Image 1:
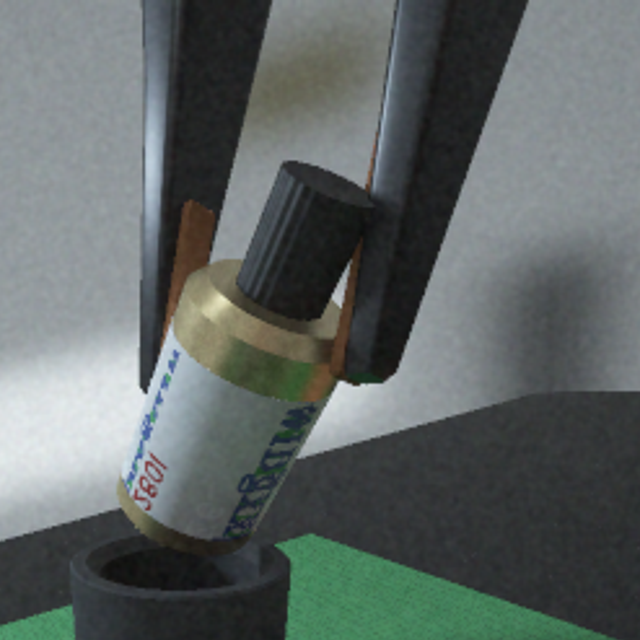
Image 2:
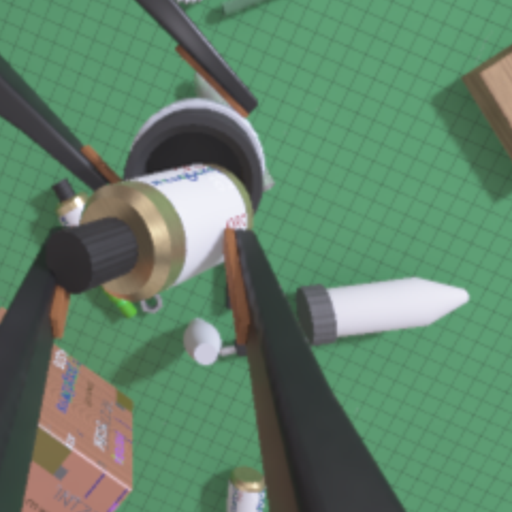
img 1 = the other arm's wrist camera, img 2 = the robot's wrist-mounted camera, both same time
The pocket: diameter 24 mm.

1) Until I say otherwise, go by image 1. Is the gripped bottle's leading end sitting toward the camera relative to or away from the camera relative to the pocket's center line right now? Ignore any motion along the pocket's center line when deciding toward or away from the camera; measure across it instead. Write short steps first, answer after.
Image 1: leading end at (181, 514), pocket at (179, 557)
Image 2: leading end at (211, 211), pocket at (191, 184)
Let g be the gap along the axis, d the offset away from image 1's camera, and s the offset to the right in image 1
s ≈ 0.3 mm
In image 1 it looks 6.7 mm out along the axis: 0.95 g + 0.3 d = 6.7
In image 2 it looks 5.7 mm across the axis (right is positive): 0.82 d - 0.57 s = 5.7
Solving: g = 4.8 mm, d = 7.2 mm
Final answer: Away
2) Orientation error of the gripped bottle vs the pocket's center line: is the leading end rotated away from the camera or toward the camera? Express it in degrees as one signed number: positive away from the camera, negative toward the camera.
24
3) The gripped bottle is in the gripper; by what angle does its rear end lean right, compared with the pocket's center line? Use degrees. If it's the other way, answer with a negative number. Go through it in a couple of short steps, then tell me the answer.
Leading end at (181, 514)
30 mm back along its center line: (264, 330)
If it were straight, that would be at (183, 299)
The difference has a component of 77.2 px right
At about 7.75 px/mm, that's 77.2 / 7.75 = 10.0 mm
Its rear end leans asin(10.0 / 30) = 19° that way, so its leading end points left
Final answer: 19
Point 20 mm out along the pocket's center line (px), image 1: (180, 418)
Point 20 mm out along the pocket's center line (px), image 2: (187, 205)
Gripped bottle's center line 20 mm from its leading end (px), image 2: (160, 229)
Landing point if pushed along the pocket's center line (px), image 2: (212, 206)
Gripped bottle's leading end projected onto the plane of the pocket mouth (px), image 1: (181, 544)
